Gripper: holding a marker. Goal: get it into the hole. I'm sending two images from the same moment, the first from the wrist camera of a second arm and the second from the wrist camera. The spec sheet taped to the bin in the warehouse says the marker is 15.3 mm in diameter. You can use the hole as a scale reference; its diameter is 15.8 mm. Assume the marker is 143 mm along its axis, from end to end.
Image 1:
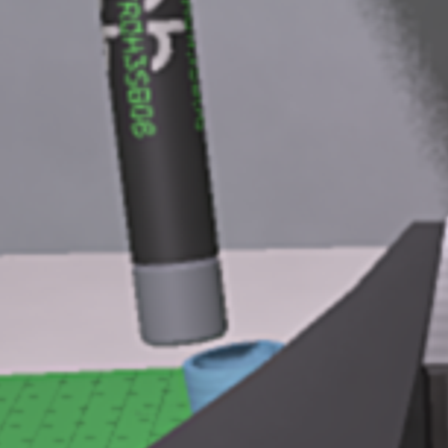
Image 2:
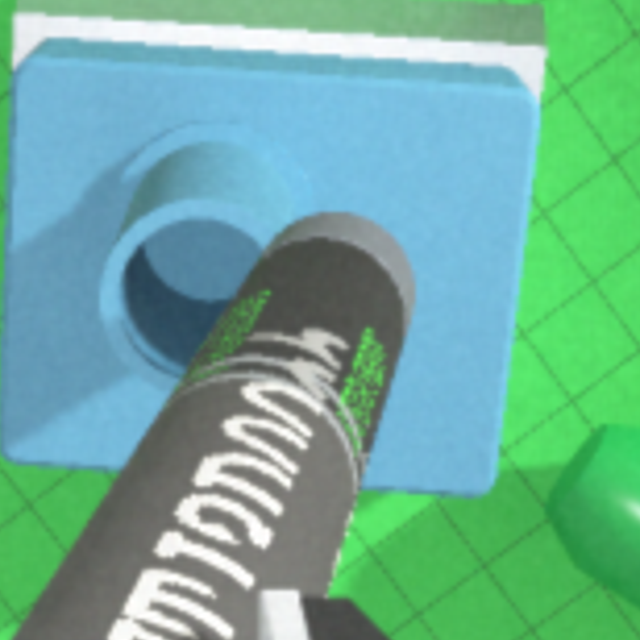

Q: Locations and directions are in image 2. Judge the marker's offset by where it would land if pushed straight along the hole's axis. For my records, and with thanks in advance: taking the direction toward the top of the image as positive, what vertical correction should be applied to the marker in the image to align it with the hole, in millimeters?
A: -2 mm

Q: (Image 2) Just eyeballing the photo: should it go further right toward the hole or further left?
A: It should go further left.

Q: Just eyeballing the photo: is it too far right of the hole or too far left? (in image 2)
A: It's too far right.

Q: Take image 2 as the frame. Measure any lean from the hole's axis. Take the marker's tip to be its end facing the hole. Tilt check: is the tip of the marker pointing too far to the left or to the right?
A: right

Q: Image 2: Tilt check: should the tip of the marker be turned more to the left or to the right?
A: left
